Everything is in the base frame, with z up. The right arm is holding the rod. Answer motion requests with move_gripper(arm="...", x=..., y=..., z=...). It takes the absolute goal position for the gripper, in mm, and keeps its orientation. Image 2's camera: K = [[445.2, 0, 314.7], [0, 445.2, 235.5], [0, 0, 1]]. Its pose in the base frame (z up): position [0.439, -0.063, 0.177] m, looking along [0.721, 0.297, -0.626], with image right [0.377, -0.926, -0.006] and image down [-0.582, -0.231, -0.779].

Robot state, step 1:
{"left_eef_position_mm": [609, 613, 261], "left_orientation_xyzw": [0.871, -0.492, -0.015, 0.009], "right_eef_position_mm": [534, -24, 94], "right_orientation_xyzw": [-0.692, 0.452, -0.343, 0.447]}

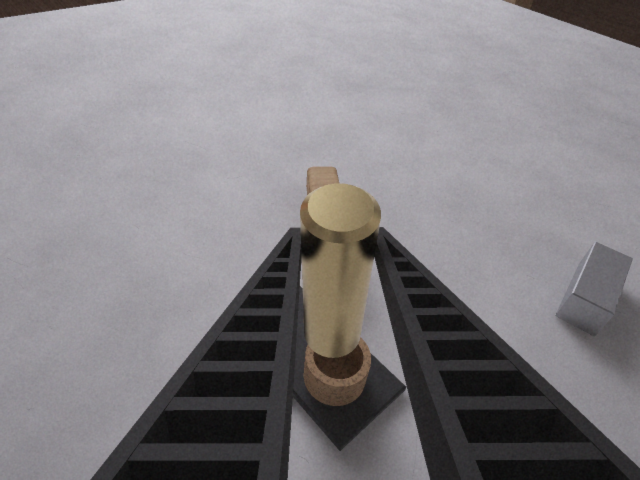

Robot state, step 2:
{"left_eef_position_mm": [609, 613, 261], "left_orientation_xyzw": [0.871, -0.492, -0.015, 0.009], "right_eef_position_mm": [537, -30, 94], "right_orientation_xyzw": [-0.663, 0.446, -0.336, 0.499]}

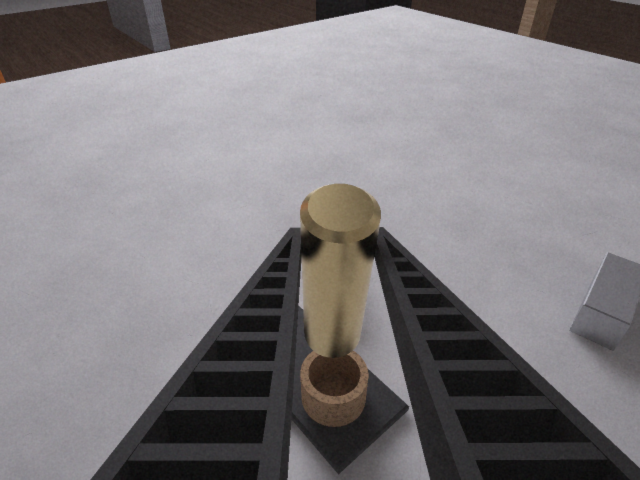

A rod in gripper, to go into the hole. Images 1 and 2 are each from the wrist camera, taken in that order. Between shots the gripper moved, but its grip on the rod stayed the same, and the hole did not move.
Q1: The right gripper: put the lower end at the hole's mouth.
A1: move_gripper(arm="right", x=538, y=-31, z=68)
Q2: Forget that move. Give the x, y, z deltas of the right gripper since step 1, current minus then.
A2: [3, -6, 0]
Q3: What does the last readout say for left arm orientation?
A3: [0.871, -0.492, -0.015, 0.009]
